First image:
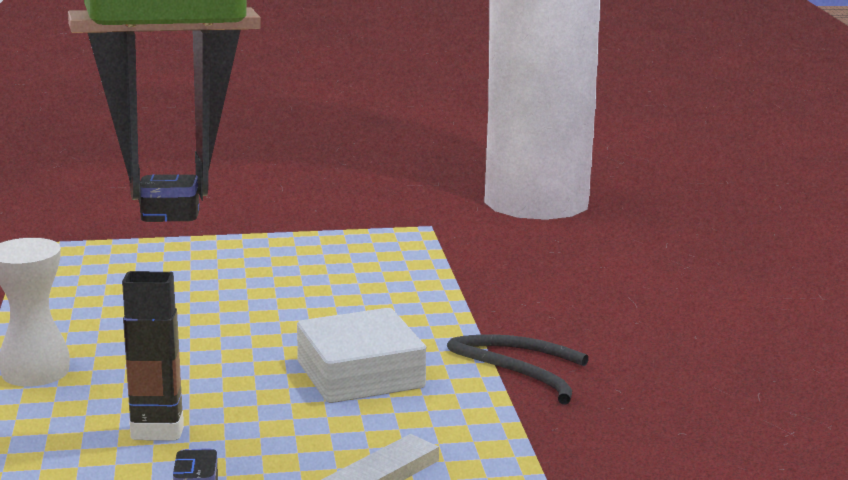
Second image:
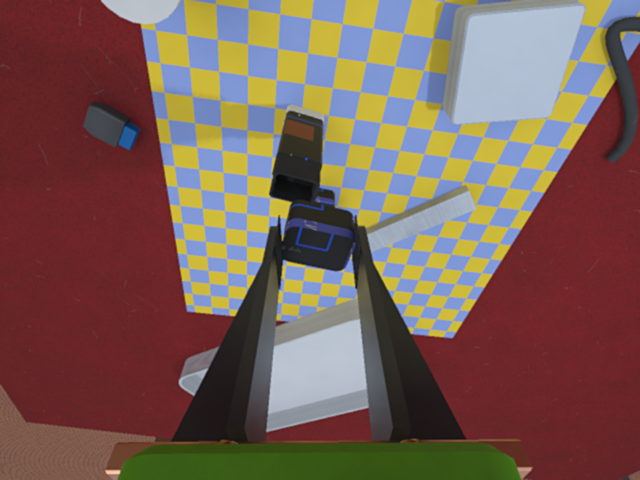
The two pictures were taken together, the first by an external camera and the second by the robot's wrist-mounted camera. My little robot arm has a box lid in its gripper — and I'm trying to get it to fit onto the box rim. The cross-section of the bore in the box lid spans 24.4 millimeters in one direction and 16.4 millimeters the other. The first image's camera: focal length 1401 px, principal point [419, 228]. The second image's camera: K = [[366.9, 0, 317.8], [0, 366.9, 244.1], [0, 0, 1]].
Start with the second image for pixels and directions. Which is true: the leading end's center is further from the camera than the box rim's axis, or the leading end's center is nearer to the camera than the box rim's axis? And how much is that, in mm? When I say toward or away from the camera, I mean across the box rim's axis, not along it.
4.3 mm nearer

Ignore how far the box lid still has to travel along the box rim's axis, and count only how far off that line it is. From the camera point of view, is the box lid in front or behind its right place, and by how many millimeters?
In front, 4.3 mm

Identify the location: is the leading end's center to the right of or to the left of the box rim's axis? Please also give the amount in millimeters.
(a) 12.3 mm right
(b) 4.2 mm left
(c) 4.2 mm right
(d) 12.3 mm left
a

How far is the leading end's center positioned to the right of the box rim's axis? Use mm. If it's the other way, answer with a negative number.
12.3

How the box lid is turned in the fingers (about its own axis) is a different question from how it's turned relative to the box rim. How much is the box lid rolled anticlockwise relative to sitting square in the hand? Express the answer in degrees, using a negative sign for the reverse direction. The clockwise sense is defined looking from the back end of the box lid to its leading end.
-14
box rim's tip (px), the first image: [148, 277]
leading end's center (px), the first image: [170, 214]
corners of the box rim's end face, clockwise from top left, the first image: [127, 270], [174, 271], [169, 283], [121, 282]
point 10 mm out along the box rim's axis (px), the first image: [146, 258]
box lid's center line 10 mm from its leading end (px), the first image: [169, 195]
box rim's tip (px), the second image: [294, 189]
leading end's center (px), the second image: [318, 222]
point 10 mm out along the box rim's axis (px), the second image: [292, 201]
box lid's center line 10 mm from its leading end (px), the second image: [317, 237]
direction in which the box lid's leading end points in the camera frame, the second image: [0.04, -0.66, 0.75]
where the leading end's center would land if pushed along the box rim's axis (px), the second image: [320, 184]
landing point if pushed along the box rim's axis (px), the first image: [173, 272]

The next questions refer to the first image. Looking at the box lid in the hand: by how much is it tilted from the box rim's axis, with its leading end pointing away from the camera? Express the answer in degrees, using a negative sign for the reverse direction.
1

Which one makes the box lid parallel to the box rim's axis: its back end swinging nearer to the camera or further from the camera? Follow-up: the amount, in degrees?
1 degree further

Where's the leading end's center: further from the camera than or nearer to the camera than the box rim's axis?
further
